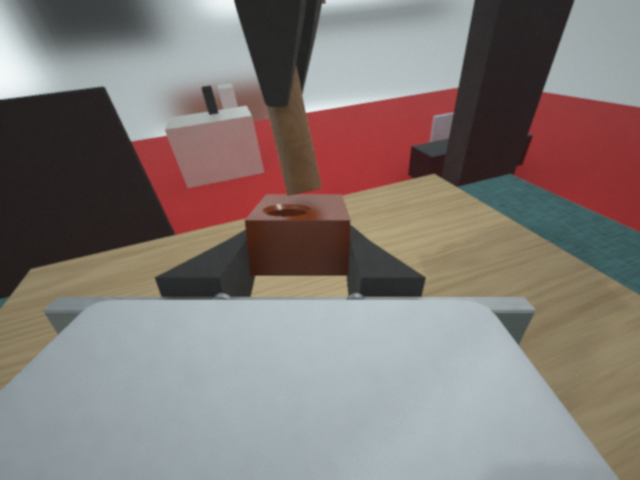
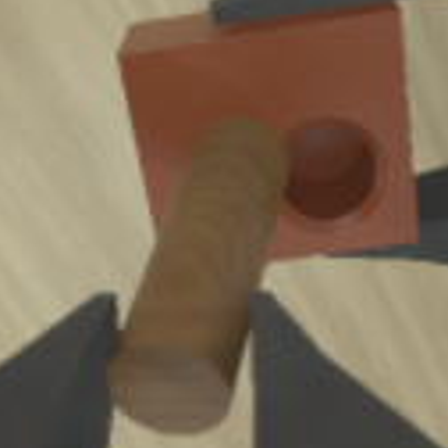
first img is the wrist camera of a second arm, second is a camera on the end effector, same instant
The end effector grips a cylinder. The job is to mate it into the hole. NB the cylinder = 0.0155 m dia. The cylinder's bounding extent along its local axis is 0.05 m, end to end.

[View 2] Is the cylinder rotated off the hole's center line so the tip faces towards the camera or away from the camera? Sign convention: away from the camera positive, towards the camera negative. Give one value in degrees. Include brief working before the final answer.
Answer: Tip at (240, 160)
50 mm back along its center line: (168, 391)
If it were straight, that would be at (240, 309)
The difference has a component of 82.2 px away from the camera
At about 7.61 px/mm, that's 82.2 / 7.61 = 10.8 mm
Its back end leans asin(10.8 / 50) = 12° that way, so its tip points towards the camera
So: -12

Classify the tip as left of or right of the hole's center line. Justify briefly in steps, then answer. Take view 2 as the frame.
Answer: Tip at (240, 160), hole at (327, 177)
Gap along the axis ≈ 4.4 mm
Pushed straight in, it lands at (240, 151)
Its miss has a component of 83.6 px left
Scale that way ≈ 6.27 px/mm
Offset = 83.6 / 6.27 = 13.3 mm
So: Left

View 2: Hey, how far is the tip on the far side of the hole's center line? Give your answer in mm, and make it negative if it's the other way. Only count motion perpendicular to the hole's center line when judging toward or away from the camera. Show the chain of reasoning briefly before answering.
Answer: View 2: tip at (240, 160), hole at (327, 177)
View 1: tip at (304, 192), hole at (286, 209)
Let g be the gap along the axis, d the offset away from view 2's camera, and s the offset to the right in view 2
s ≈ -13.3 mm
In view 2 it looks -5.6 mm out along the axis: 0.35 g + 0.93 d + 0.11 s = -5.6
In view 1 it looks 7.4 mm out along the axis: 0.97 g + 0.04 d - 0.26 s = 7.4
Solving: g = 4.3 mm, d = -6.1 mm
So: -6.1
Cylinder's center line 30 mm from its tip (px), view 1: (289, 121)
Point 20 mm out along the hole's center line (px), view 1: (284, 157)
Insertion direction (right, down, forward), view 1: [0.00, 0.93, 0.36]
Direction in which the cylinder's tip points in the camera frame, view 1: [0.21, 0.97, 0.15]
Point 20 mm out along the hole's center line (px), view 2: (337, 226)
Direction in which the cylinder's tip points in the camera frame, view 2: [0.17, -0.69, 0.71]
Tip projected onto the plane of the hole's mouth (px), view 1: (304, 201)

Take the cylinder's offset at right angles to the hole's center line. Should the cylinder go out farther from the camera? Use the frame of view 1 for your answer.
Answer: No

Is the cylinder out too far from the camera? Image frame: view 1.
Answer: Yes
